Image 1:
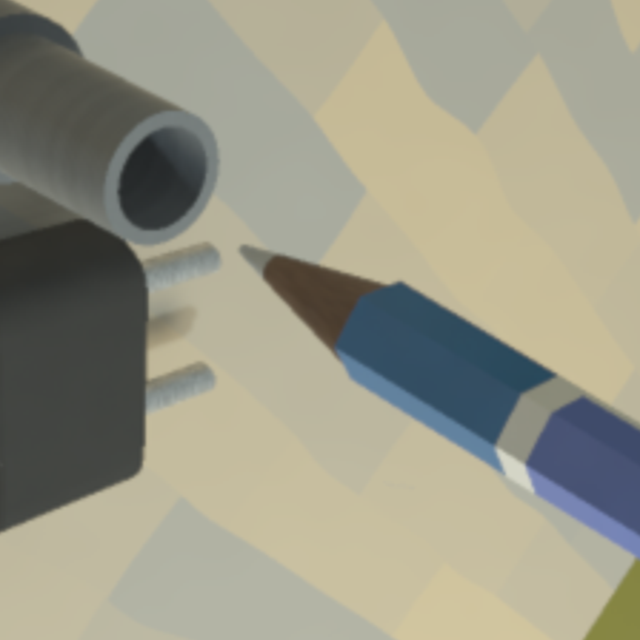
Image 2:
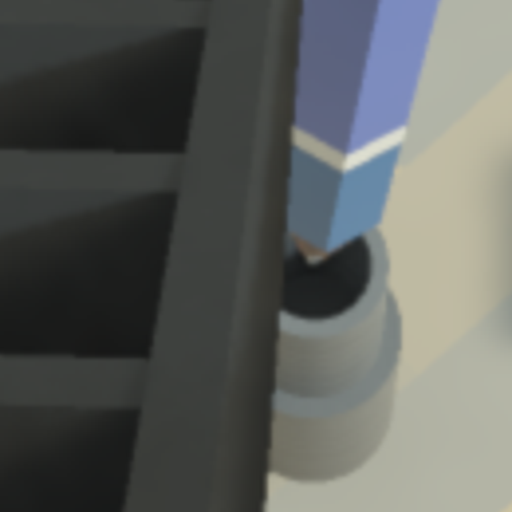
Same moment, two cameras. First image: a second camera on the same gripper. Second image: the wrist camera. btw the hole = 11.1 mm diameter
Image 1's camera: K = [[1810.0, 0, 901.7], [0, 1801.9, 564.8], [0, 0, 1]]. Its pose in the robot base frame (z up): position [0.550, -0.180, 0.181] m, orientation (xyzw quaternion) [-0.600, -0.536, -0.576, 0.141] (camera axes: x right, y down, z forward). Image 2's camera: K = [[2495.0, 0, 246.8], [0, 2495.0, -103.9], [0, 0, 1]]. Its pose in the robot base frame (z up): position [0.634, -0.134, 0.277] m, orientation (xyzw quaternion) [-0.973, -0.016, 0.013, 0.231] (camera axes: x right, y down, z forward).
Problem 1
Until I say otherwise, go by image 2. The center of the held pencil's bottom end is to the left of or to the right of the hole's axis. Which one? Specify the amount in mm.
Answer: left, 0.1 mm

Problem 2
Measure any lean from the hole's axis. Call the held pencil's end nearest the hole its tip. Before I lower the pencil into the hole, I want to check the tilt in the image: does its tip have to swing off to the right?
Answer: Yes

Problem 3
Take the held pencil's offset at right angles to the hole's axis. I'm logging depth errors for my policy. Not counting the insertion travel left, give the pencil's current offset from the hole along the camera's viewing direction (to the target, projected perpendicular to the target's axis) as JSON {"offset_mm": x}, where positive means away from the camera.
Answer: {"offset_mm": -4.3}

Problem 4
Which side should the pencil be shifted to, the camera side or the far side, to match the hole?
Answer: The far side, 4.3 mm.
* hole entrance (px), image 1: (163, 178)
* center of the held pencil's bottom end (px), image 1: (242, 249)
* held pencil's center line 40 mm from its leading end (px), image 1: (571, 449)
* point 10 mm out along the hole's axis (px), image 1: (237, 218)
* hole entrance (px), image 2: (314, 264)
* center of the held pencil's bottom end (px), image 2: (313, 256)
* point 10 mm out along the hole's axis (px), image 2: (315, 229)
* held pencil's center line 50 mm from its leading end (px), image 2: (357, 32)
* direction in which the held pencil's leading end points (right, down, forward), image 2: [-0.04, 0.45, 0.89]
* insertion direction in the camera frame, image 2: [0.02, 0.45, 0.89]
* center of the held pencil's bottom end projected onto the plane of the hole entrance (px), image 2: (312, 308)
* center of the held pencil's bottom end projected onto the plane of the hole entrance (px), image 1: (127, 187)

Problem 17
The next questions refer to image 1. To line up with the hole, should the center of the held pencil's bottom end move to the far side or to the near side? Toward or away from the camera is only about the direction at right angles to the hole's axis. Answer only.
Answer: far side

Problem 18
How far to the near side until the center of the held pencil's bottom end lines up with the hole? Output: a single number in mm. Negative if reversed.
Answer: -3.6
